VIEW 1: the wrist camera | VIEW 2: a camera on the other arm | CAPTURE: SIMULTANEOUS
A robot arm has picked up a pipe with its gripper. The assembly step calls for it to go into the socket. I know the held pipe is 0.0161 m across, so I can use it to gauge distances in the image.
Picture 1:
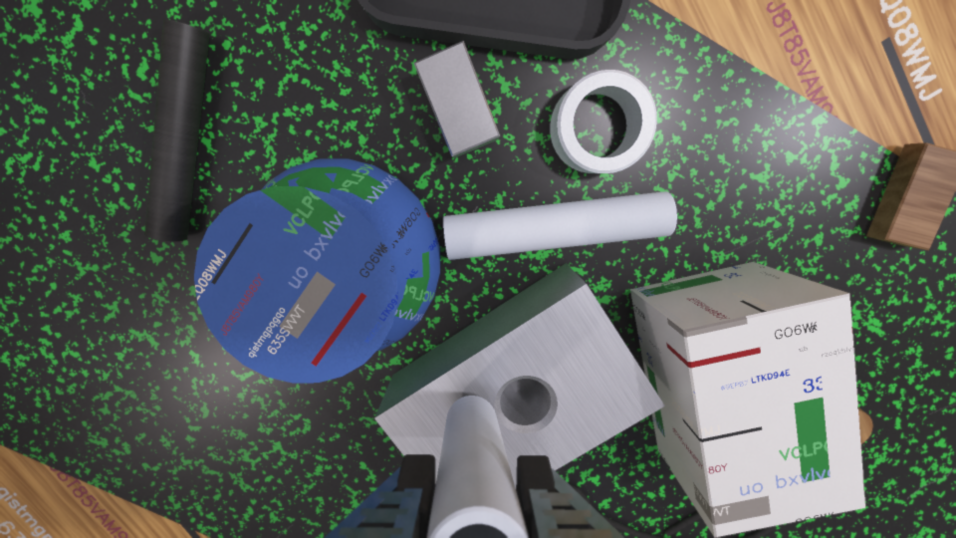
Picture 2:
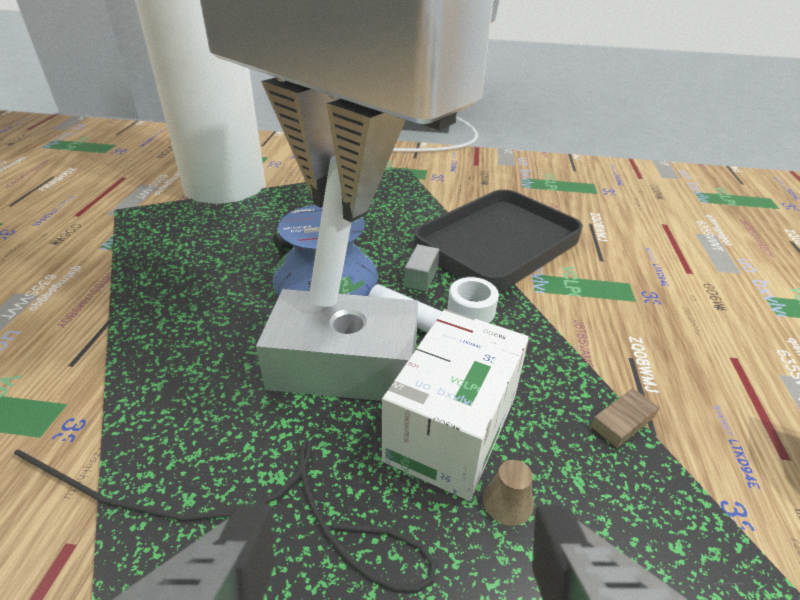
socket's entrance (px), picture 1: (526, 404)
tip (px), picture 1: (471, 421)
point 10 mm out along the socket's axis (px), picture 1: (529, 420)
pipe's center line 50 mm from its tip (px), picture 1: (474, 482)
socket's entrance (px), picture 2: (348, 321)
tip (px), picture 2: (322, 299)
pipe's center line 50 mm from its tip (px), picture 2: (336, 218)
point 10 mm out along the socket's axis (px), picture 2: (347, 307)
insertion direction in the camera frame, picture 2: [-0.03, 0.78, 0.62]
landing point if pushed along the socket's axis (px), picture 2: (323, 309)
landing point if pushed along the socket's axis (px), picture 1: (471, 409)
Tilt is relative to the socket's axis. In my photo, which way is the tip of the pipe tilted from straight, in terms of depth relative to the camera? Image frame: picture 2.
Toward the camera
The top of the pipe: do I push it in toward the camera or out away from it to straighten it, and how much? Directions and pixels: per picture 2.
In toward the camera, 9 degrees
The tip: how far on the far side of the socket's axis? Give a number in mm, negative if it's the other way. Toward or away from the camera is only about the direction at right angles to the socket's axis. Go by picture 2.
12.3
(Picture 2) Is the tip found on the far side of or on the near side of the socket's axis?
far side
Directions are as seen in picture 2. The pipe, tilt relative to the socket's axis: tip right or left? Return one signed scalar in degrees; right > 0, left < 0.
-12
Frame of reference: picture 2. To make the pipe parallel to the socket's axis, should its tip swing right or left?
right
